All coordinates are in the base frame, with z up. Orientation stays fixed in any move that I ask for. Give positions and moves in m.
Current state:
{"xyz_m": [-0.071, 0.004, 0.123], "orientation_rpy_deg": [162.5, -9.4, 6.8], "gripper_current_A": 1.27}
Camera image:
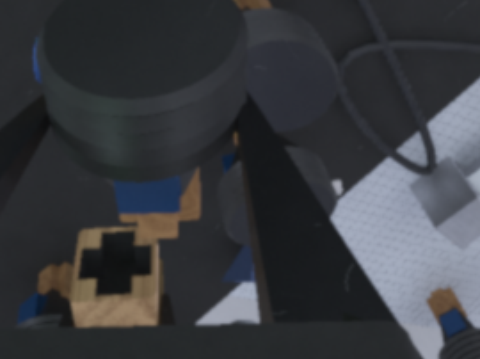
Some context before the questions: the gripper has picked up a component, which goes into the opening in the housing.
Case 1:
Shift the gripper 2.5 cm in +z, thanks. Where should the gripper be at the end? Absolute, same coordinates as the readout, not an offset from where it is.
[-0.071, 0.004, 0.148]
